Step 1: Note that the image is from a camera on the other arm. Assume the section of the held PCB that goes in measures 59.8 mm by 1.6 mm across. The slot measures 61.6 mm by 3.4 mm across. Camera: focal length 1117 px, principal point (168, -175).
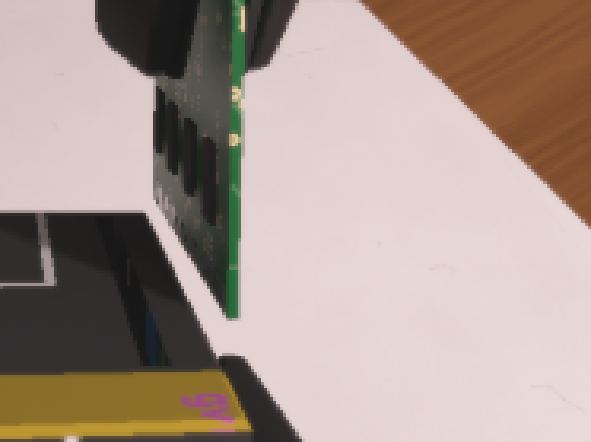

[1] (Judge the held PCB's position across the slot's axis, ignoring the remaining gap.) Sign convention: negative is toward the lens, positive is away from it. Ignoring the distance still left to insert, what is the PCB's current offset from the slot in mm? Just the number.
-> 13.7

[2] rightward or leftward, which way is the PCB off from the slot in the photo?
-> rightward

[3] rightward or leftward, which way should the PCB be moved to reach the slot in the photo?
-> leftward
